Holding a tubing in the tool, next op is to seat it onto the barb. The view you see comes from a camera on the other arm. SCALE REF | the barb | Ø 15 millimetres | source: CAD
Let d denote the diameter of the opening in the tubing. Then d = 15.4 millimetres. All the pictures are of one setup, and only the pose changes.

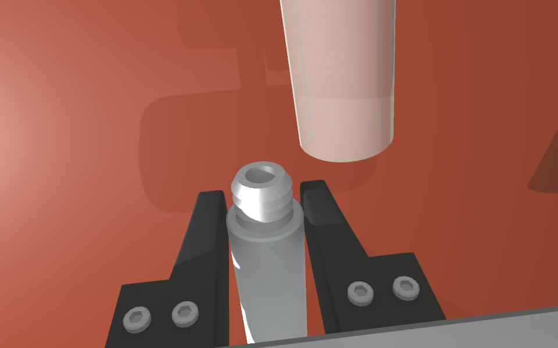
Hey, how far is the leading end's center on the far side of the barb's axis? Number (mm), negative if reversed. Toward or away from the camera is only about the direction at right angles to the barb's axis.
0.9
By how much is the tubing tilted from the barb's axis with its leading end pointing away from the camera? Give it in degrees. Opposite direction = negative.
1
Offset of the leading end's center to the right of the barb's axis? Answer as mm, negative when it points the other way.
19.9
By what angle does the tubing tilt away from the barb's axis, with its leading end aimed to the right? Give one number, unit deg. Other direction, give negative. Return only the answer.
5
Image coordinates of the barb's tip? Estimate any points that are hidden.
(260, 174)
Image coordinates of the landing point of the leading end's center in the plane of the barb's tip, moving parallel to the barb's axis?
(344, 169)
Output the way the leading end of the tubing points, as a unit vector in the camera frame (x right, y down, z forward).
[0.15, 0.81, 0.56]

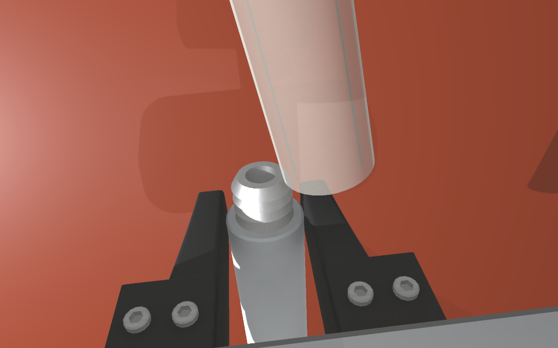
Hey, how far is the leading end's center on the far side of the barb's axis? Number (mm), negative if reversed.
-3.5
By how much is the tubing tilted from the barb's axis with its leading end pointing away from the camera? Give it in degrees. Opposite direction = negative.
1
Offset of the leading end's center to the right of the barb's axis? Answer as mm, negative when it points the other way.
15.6
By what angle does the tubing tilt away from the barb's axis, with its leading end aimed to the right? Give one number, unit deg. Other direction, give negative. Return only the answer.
11
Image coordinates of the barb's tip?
(260, 174)
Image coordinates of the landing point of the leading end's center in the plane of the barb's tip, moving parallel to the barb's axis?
(327, 179)
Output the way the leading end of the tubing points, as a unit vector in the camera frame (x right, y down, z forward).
[0.24, 0.80, 0.55]

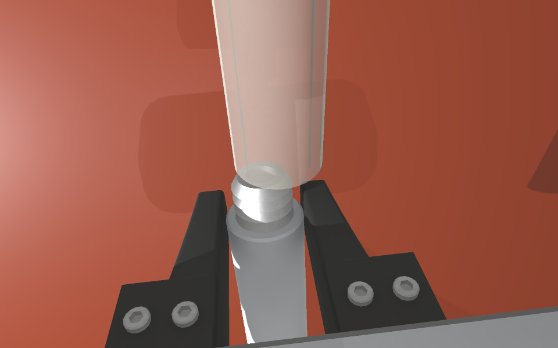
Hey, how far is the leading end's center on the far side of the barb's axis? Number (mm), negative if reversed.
0.5
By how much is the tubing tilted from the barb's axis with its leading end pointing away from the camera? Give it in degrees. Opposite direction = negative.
6
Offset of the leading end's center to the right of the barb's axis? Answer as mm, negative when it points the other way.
4.4
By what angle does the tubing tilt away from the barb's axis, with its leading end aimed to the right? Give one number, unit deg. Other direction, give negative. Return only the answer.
-1
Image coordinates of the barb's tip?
(260, 174)
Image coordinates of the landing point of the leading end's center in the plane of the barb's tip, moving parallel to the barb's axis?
(278, 171)
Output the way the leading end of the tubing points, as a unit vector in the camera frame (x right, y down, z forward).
[0.03, 0.77, 0.64]

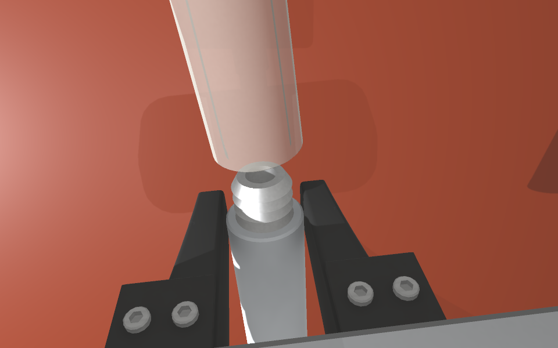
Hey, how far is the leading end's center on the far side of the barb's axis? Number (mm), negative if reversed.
0.1
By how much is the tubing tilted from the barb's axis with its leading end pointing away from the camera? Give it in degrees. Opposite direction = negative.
2
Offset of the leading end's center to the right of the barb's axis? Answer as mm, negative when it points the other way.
0.0
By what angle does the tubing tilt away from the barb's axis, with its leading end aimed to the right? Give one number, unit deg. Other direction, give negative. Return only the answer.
4
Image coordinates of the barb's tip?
(260, 174)
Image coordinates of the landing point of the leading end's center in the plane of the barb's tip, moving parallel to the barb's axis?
(260, 173)
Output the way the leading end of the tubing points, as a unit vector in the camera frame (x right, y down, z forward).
[0.13, 0.80, 0.58]

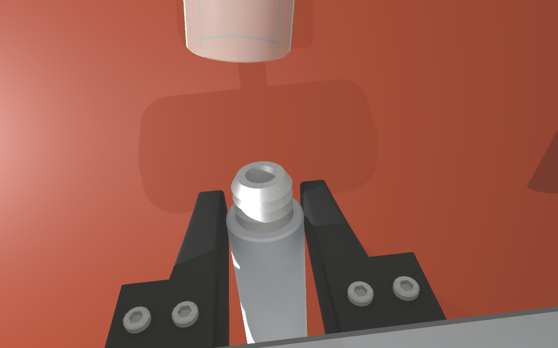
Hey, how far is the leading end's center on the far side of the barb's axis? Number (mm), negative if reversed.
2.4
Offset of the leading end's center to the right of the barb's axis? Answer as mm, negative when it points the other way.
-1.7
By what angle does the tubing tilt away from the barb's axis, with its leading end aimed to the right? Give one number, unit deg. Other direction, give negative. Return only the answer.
-7
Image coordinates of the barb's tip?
(260, 174)
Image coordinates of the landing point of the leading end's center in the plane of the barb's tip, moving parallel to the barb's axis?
(252, 169)
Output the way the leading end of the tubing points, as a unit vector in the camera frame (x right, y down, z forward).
[-0.07, 0.83, 0.55]

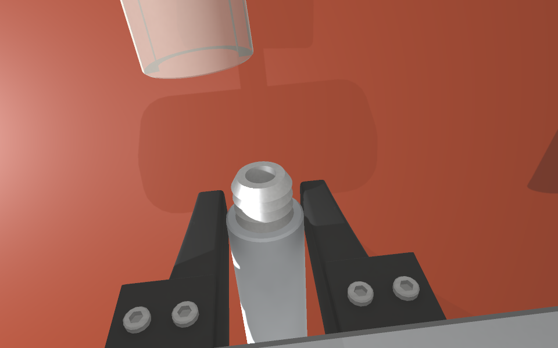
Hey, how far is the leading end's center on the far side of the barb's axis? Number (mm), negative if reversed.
-3.5
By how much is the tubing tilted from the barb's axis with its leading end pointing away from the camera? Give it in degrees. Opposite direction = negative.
-2
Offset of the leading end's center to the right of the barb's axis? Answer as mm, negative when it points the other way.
-9.6
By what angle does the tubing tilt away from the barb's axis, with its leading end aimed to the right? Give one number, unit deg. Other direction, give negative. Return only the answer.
3
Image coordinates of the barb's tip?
(260, 174)
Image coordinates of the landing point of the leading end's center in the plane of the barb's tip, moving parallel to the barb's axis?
(221, 188)
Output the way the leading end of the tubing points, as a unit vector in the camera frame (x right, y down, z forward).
[0.12, 0.84, 0.53]

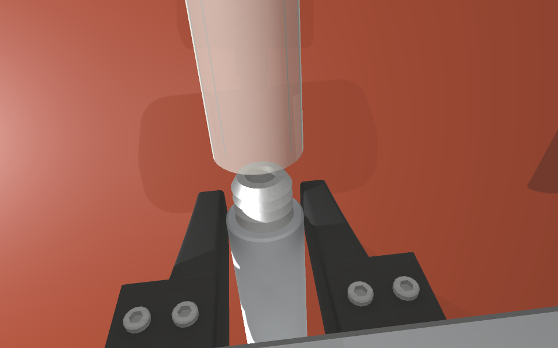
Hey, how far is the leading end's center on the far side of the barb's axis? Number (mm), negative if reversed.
0.0
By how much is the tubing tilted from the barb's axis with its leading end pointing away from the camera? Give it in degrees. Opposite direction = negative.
0
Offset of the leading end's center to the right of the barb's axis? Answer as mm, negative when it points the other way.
0.0
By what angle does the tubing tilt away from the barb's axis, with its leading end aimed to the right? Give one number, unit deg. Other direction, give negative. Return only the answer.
0
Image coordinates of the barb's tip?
(260, 174)
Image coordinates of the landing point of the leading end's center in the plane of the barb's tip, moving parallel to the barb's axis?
(260, 174)
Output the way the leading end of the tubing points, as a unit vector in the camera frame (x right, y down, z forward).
[0.06, 0.83, 0.56]

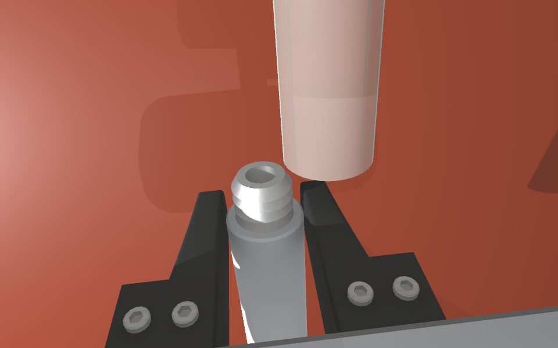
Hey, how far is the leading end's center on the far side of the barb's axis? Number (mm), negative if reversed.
0.5
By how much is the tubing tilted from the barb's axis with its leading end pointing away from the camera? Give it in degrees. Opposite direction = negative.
-2
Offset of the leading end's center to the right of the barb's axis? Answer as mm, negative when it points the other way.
16.0
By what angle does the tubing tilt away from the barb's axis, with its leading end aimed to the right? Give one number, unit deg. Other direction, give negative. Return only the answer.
0
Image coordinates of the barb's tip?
(260, 174)
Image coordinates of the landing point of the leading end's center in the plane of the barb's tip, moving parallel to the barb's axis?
(327, 170)
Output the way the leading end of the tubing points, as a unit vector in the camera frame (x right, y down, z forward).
[0.06, 0.85, 0.52]
